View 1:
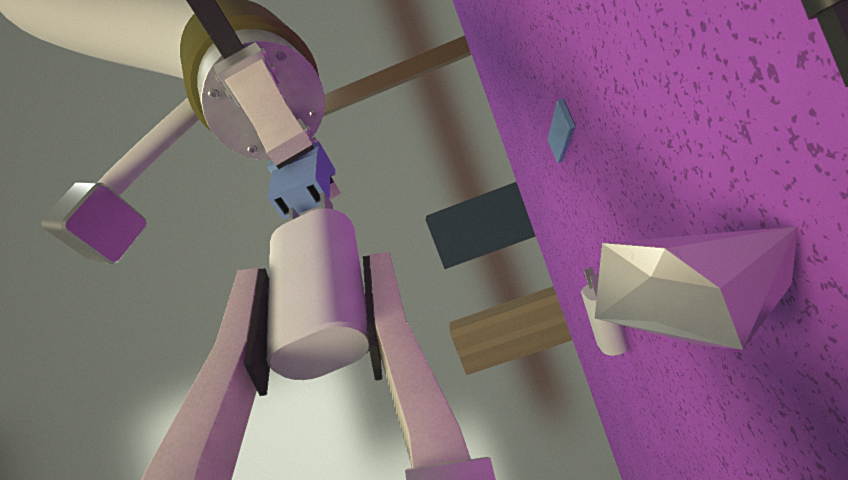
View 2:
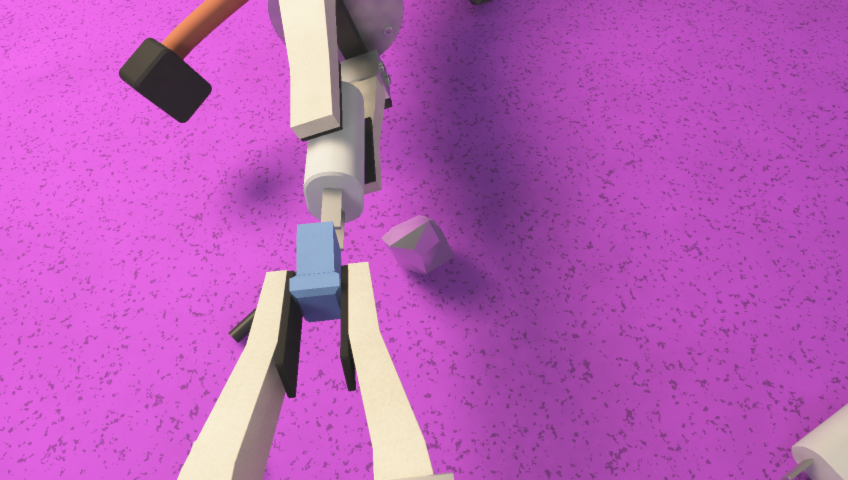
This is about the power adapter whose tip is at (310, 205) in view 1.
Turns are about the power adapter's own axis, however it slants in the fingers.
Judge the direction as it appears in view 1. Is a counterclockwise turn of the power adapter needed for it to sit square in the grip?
no
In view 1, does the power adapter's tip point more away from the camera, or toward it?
away
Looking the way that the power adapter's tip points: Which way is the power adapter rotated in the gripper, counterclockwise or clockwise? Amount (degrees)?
21° counterclockwise
